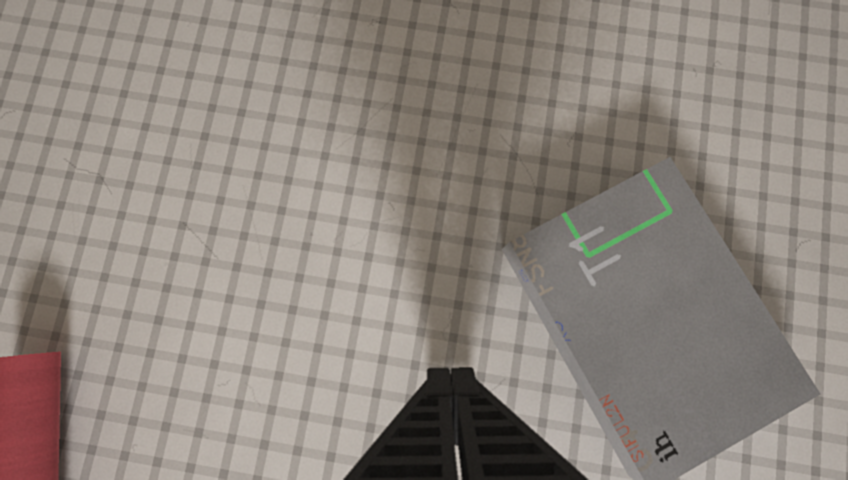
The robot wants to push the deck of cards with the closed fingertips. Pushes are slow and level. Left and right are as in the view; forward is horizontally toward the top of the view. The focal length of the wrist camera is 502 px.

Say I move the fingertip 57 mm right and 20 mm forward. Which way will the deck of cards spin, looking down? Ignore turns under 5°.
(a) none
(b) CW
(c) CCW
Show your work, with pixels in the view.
The push goes from (450, 391) to (624, 327).
In the view, it goes mostly right.
The center of mass is at (649, 316).
The push's line passes through the center of mass.
Pushing right, through the center of mass, slides it with almost no turn.
Answer: a
